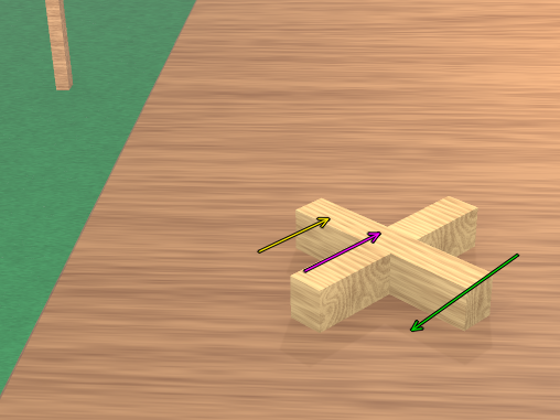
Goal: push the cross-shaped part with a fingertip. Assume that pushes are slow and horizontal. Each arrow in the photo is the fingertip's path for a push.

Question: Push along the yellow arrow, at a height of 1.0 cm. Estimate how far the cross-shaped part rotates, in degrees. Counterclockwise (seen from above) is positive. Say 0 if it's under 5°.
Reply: -24
